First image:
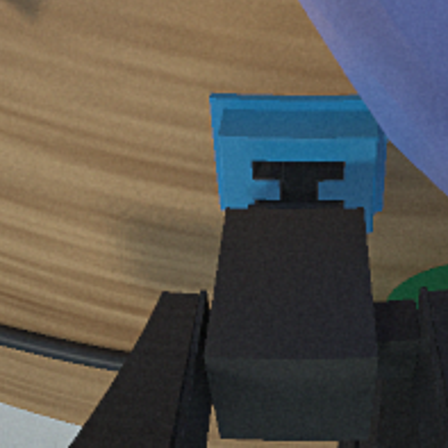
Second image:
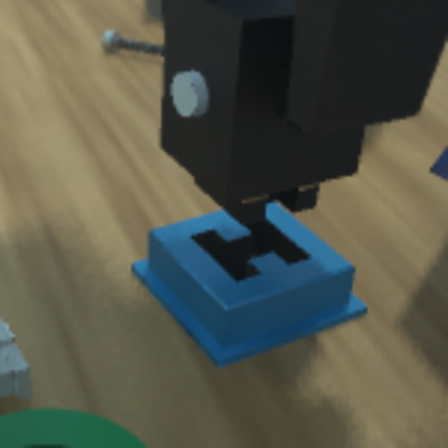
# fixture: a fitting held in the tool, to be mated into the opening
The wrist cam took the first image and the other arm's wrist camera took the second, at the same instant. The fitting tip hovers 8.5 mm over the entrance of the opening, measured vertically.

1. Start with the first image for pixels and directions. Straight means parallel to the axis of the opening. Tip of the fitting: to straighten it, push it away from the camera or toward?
Toward
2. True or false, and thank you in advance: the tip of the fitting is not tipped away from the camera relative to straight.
False
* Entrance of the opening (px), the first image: (298, 190)
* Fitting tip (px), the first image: (296, 231)
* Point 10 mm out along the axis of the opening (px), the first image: (296, 238)
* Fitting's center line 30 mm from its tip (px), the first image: (292, 403)
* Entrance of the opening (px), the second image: (250, 246)
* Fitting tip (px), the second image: (254, 196)
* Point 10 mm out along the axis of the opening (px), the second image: (254, 187)
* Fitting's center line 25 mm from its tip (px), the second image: (272, 30)
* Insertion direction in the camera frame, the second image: [0.05, 0.78, 0.62]
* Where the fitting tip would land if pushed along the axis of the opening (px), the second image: (250, 246)
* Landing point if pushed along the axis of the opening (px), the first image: (298, 191)
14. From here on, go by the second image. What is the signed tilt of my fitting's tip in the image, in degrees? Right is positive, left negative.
-2.6°
